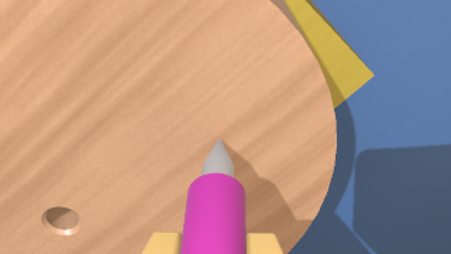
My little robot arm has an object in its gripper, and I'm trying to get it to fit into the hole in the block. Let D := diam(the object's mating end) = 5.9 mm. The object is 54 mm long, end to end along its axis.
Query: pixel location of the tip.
[219, 141]

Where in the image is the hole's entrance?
[61, 221]

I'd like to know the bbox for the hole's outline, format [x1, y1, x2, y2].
[45, 209, 78, 232]

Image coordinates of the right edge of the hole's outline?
[78, 222]

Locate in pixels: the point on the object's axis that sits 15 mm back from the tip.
[217, 189]

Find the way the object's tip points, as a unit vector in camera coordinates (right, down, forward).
[0.00, -0.39, 0.92]

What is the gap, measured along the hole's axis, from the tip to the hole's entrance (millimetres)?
0.2

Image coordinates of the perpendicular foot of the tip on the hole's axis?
[61, 222]

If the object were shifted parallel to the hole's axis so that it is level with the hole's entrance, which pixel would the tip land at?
[219, 140]

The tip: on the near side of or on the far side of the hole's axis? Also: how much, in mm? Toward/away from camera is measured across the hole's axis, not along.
23.9 mm to the near side

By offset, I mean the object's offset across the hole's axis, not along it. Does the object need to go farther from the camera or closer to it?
Farther from the camera, by 23.9 mm.

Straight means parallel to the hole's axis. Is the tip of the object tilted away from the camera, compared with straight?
Yes

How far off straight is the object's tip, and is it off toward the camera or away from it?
3°, away from the camera

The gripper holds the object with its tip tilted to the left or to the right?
The tip is tilted to the right.
